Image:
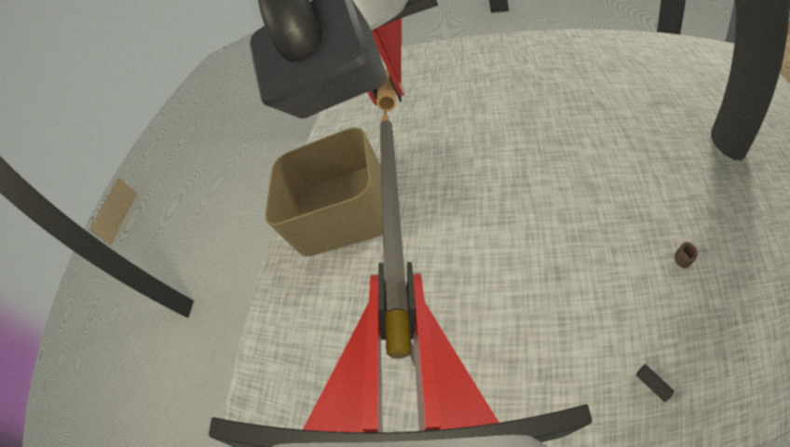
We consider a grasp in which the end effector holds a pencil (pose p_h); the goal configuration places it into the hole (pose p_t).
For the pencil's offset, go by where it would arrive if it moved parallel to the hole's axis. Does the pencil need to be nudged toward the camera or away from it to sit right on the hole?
Toward it
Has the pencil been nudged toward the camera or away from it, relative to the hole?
Away from it
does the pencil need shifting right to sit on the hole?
yes
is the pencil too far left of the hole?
yes
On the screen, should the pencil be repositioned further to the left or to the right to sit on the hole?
It should be repositioned further to the right.
